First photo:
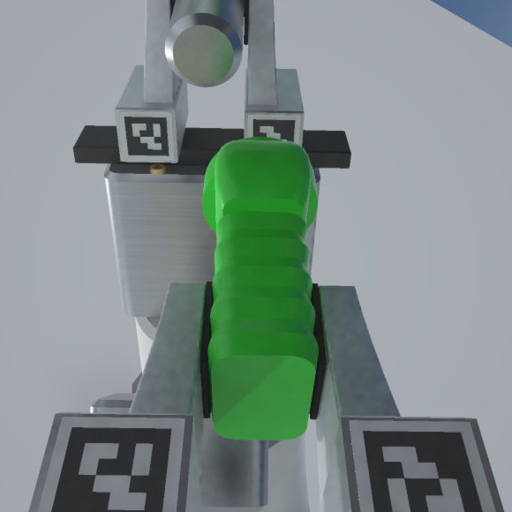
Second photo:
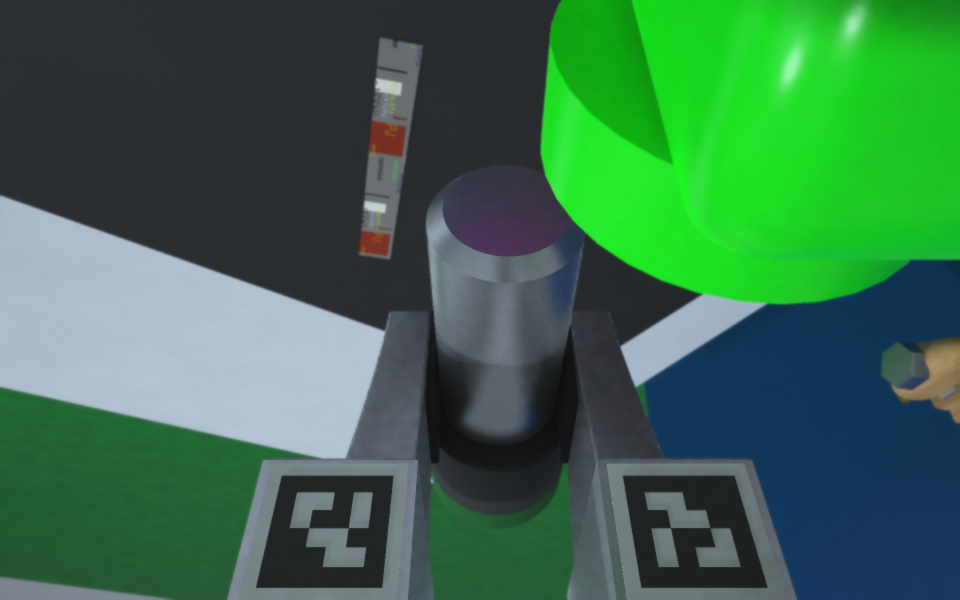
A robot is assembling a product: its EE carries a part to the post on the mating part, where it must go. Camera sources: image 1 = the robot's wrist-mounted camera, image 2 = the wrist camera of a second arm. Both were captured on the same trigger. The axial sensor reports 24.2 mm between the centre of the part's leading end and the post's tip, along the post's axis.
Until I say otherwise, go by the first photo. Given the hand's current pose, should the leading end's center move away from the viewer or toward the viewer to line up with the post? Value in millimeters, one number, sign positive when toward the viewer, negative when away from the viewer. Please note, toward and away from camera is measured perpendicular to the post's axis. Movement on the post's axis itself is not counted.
18.5
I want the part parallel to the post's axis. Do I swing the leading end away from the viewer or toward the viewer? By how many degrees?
0°
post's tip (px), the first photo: (203, 55)
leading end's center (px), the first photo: (259, 183)
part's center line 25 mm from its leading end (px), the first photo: (260, 258)
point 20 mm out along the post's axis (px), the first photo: (197, 97)
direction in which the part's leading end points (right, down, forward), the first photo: [0.00, -0.70, 0.72]
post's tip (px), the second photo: (506, 208)
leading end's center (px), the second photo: (729, 156)
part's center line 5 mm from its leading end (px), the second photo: (752, 93)
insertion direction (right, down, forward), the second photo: [0.00, 0.61, 0.79]
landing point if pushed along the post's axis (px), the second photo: (656, 351)
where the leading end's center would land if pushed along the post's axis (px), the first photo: (259, 127)
